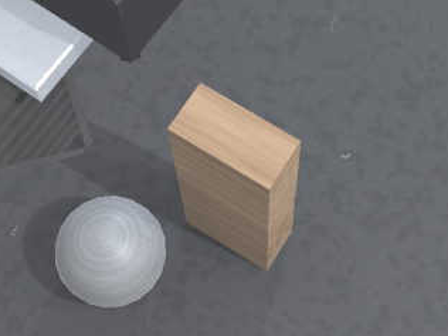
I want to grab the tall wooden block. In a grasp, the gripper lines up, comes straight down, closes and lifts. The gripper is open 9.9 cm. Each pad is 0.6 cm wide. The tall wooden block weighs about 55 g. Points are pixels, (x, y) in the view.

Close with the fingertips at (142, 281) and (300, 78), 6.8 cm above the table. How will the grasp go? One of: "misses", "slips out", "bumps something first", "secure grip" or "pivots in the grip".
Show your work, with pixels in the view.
Way in: clear.
The fingers overlap it by 4.3 cm from their tips.
Width at the pads: 2.0 cm
Once gripped, the pads press on it head-on.
Weight: about 55 g
Center of mass: (236, 186), 0.4 cm horizontally from the middle of where it's gripped
The pads can hold that.
Answer: secure grip
